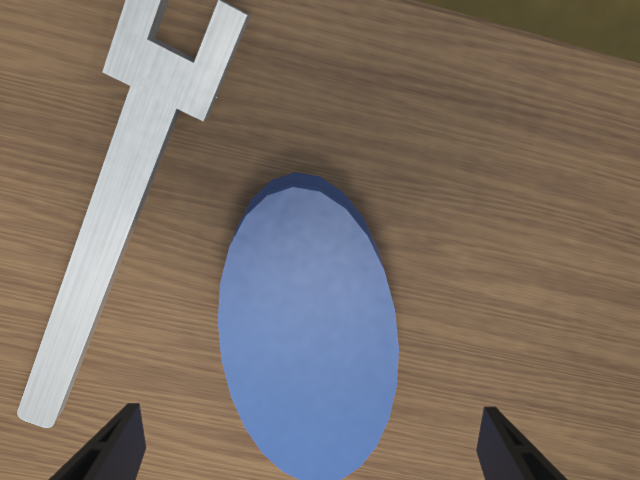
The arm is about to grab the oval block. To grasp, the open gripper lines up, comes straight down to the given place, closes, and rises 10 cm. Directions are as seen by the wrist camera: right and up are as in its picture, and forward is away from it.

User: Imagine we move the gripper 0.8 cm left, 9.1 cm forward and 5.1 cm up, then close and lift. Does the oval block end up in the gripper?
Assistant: Yes.

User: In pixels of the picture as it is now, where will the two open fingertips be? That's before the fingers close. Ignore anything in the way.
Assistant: (190, 253) and (405, 256)

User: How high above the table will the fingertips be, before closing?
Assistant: 0.7 cm
